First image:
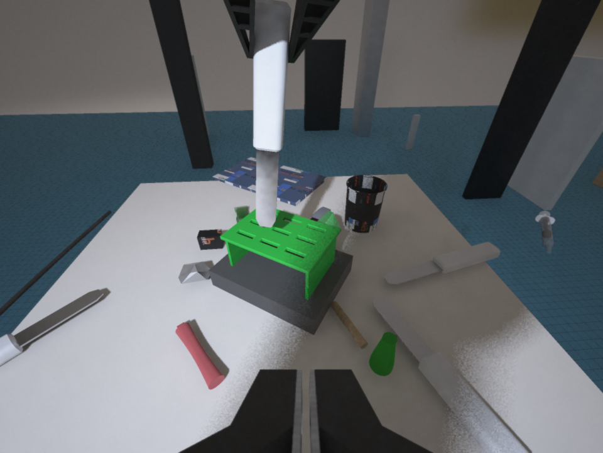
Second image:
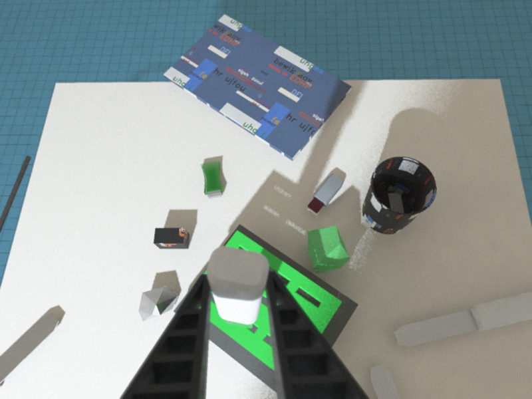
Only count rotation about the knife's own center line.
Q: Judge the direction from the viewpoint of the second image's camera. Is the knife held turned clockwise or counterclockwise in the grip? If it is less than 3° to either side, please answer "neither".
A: clockwise

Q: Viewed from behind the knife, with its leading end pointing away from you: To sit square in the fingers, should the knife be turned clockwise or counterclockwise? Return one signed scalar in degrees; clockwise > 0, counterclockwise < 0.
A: -14

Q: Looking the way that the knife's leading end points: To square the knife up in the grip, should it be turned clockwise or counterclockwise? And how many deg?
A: 14° counterclockwise

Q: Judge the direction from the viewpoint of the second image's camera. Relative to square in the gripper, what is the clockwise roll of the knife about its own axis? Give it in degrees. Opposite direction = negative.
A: 14
